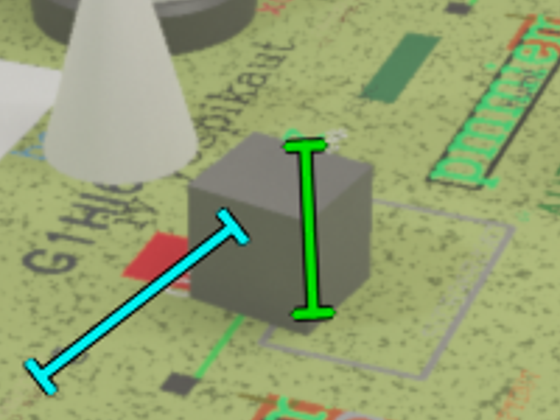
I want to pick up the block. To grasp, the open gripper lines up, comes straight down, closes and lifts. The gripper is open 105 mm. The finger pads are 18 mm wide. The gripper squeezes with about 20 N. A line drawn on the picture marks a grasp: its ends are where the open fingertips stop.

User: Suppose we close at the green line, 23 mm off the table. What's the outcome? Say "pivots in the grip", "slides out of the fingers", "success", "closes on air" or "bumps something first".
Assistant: success
